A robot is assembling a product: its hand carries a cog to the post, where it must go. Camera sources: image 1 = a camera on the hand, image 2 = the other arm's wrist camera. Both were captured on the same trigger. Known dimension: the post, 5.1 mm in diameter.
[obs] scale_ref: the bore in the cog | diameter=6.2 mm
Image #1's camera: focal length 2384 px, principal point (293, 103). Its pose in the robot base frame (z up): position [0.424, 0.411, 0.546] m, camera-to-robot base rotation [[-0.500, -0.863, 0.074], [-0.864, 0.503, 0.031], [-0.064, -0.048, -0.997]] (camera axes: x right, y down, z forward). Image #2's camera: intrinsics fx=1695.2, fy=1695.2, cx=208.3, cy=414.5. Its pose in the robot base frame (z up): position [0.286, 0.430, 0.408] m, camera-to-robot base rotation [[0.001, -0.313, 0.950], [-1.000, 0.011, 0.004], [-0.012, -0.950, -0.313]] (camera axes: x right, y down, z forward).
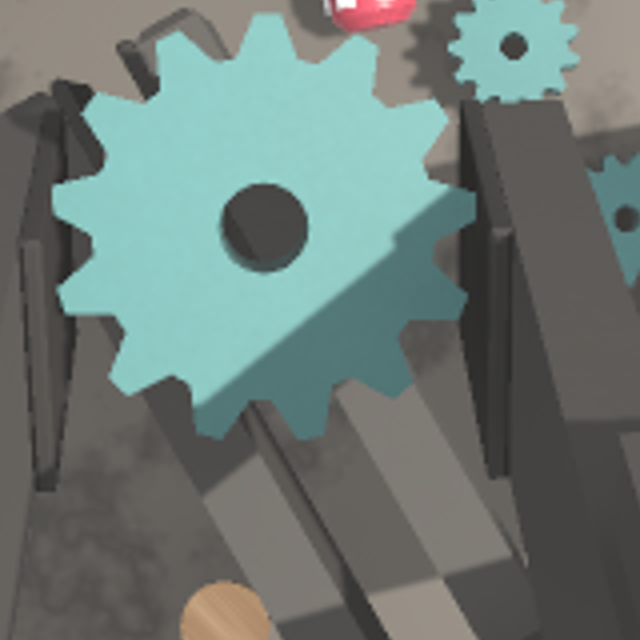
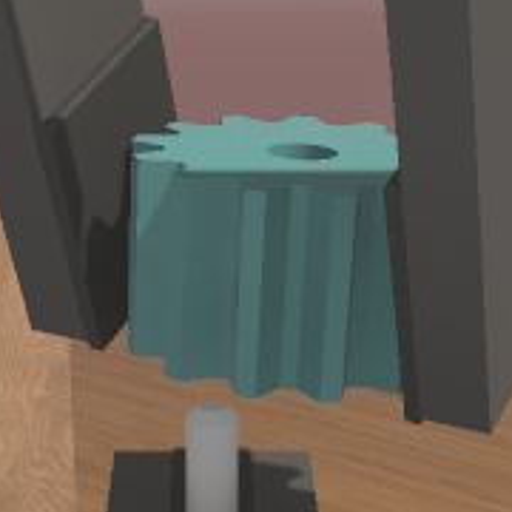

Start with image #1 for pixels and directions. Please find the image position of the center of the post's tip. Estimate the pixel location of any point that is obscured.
(135, 161)

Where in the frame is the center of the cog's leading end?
(263, 220)

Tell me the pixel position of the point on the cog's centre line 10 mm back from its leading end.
(263, 224)

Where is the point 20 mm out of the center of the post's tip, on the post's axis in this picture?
(108, 163)

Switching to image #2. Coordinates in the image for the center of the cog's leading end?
(290, 342)

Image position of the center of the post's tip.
(211, 406)

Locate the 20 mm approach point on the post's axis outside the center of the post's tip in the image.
(212, 201)

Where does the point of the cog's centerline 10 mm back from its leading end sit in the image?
(297, 233)

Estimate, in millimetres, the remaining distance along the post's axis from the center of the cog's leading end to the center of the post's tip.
9 mm

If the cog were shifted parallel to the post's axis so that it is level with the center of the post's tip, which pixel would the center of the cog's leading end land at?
(288, 441)

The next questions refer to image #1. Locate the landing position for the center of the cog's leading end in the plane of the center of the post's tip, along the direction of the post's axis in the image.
(268, 216)

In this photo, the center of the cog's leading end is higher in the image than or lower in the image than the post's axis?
lower

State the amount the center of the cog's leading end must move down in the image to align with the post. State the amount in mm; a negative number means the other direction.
-4

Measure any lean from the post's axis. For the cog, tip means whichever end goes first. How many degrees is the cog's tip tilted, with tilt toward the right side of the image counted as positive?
-3°

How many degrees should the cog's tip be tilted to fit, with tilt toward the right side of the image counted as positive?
3°

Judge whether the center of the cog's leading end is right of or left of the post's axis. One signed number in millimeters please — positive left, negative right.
-11

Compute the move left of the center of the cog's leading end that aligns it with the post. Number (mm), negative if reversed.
11
